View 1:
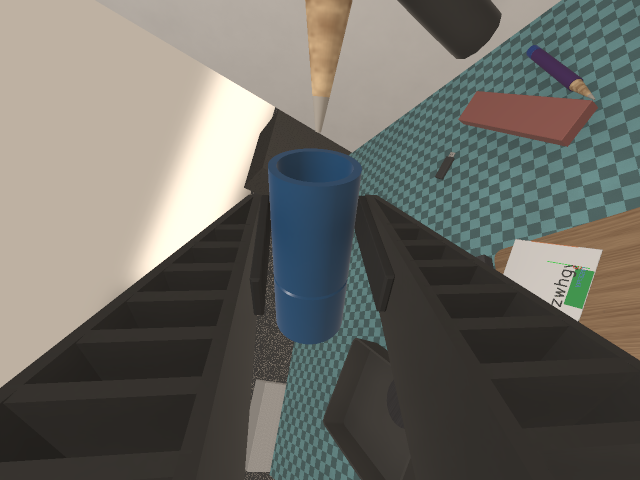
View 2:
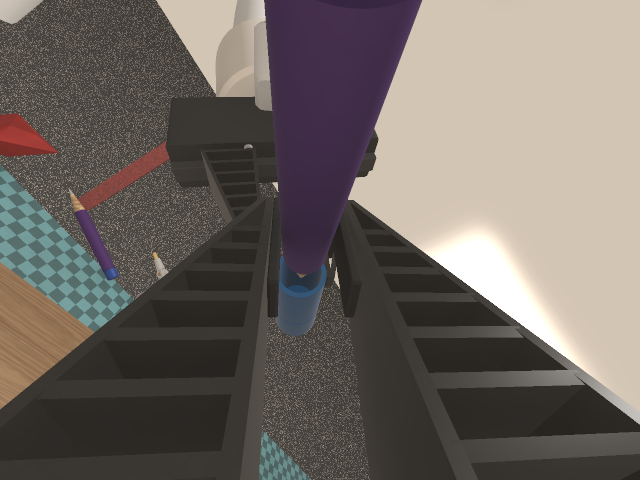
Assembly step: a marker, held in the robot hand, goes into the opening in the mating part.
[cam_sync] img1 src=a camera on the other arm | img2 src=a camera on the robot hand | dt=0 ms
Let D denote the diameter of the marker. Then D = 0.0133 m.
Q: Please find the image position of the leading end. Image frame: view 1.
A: (318,132)
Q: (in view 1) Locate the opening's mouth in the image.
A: (315,165)
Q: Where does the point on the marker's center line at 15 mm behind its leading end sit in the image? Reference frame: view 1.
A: (323,60)
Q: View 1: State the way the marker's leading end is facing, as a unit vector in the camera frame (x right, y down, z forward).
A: [-0.08, 0.92, 0.39]
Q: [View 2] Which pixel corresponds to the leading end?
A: (301,276)
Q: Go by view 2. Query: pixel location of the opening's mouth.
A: (300,272)
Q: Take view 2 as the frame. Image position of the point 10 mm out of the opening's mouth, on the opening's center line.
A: (302,261)
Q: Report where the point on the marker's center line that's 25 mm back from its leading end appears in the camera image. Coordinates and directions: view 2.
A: (303,258)
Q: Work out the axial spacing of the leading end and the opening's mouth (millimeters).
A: 6.4
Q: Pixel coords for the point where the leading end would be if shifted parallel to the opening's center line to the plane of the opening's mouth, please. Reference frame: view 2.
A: (300,283)
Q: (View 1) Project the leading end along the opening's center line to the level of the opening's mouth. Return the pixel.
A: (317,157)
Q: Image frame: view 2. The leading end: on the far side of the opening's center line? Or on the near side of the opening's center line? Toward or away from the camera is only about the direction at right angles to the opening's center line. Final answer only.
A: Near side
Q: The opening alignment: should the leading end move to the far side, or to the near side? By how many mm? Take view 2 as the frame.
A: 4.8 mm to the far side
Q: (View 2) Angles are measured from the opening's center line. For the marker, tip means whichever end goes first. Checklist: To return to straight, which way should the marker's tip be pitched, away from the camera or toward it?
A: The tip should be pitched 13° toward the camera.
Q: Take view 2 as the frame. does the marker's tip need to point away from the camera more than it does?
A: no
